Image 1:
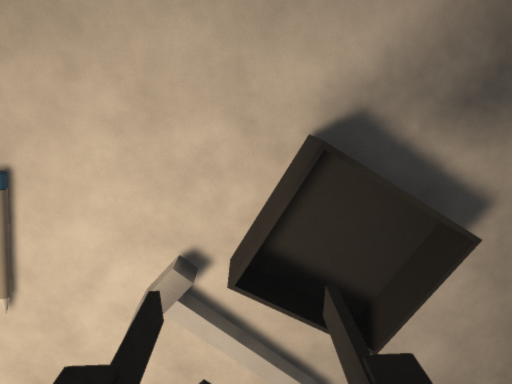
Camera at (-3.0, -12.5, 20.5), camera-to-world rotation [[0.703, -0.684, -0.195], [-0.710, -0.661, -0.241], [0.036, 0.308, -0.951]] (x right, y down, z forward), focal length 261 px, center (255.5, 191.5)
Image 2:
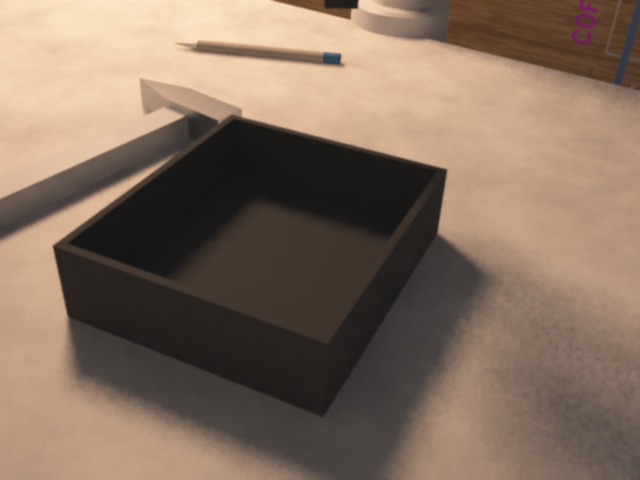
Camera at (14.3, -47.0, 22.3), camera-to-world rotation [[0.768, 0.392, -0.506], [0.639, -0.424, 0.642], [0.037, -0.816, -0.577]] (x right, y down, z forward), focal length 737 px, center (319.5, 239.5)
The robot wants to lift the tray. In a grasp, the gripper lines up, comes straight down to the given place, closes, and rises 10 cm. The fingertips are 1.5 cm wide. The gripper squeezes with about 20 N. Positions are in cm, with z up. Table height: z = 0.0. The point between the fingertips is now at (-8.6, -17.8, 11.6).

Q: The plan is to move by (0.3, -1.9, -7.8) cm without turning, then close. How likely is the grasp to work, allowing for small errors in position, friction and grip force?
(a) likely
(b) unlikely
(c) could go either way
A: c
